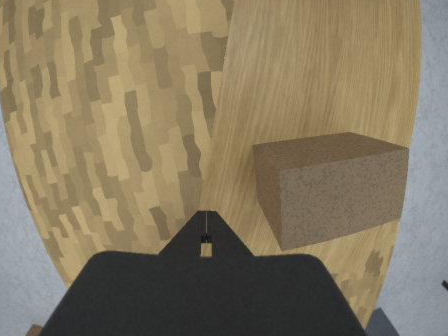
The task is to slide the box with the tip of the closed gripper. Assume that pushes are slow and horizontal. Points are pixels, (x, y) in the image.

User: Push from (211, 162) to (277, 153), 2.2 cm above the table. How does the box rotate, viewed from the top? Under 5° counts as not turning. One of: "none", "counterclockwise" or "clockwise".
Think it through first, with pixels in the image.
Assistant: In the image, it goes mostly right.
The center of mass is at (326, 179). Projected to the push's height, it's at (315, 171).
The push's line passes above the center of mass.
Pushing right, above the center of mass, turns it clockwise.
Answer: clockwise
